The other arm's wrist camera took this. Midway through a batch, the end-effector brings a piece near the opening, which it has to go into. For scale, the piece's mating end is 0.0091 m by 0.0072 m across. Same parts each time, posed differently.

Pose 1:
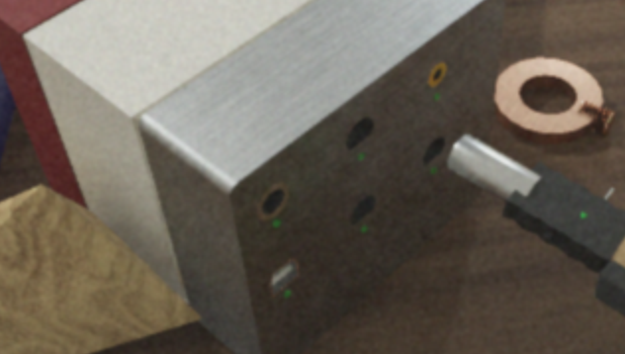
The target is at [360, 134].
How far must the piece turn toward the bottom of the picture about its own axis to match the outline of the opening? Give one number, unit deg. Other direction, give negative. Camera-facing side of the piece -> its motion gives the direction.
1
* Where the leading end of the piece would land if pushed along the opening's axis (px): [390, 108]

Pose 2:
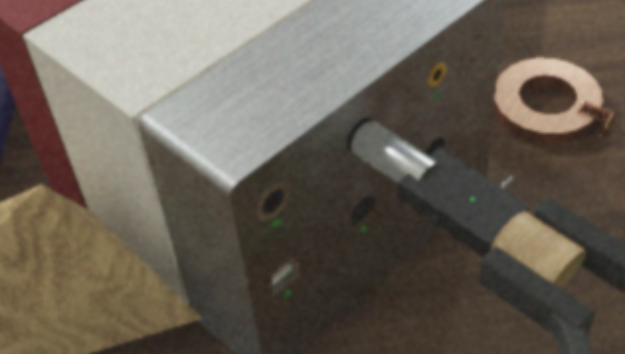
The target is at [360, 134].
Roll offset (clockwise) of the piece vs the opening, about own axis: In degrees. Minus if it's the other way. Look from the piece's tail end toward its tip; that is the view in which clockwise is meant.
0
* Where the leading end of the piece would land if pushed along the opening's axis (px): [360, 134]
